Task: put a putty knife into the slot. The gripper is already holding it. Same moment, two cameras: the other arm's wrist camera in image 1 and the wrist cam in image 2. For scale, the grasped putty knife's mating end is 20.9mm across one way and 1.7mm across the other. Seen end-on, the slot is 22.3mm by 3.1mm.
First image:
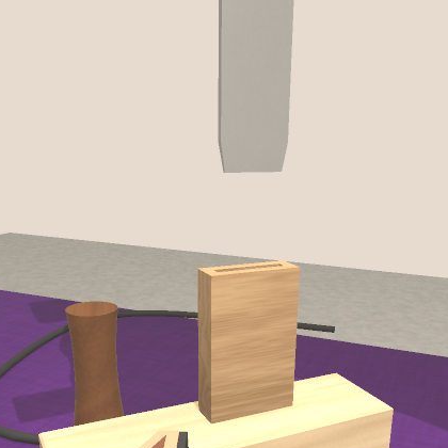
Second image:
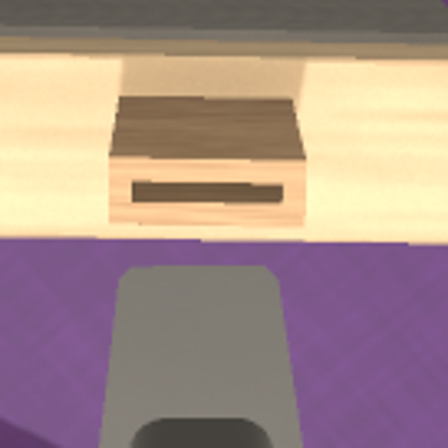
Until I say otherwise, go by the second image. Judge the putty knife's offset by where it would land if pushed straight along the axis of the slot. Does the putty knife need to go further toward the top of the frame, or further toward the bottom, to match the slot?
Further toward the top

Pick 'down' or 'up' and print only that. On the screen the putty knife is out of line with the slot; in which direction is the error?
down

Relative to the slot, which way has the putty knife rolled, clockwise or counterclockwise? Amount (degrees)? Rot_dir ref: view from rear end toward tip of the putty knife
1 degree counterclockwise
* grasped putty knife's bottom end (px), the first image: [253, 172]
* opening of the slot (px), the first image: [249, 267]
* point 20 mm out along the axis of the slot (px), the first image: [250, 200]
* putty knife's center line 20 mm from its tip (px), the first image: [255, 94]
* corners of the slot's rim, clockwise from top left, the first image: [213, 269], [279, 263], [284, 265], [217, 272]
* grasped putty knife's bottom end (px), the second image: [198, 269]
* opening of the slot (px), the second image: [207, 192]
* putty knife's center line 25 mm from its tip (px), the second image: [199, 325]
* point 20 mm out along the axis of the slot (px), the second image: [208, 227]
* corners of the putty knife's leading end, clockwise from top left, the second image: [131, 266], [264, 265], [264, 271], [131, 272]
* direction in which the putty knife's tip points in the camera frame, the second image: [-0.01, -0.27, 0.96]
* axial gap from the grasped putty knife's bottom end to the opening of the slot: 28.0 mm
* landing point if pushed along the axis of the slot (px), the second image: [197, 216]
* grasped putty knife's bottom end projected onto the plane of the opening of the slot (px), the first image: [250, 270]

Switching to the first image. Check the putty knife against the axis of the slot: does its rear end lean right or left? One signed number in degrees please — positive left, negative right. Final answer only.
0
